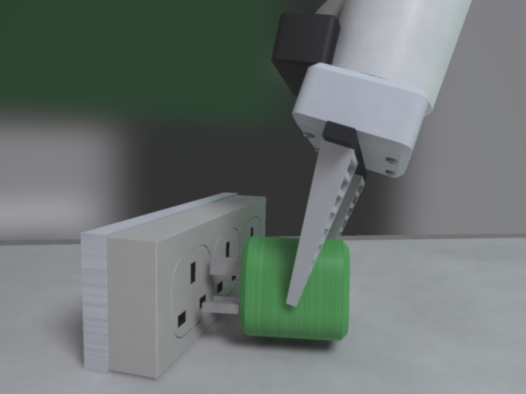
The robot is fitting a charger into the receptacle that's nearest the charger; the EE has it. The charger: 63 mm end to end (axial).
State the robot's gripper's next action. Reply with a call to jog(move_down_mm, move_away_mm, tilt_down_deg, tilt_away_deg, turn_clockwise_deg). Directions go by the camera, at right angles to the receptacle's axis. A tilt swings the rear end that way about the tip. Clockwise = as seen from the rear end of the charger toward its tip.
jog(4.1, -11.5, 3, -9, -12)
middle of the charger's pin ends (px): [209, 281]
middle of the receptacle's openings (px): [192, 289]
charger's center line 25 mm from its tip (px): [262, 284]
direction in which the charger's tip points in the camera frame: [-0.99, -0.03, 0.11]
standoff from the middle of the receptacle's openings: 3 mm
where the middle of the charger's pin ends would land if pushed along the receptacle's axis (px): [203, 281]
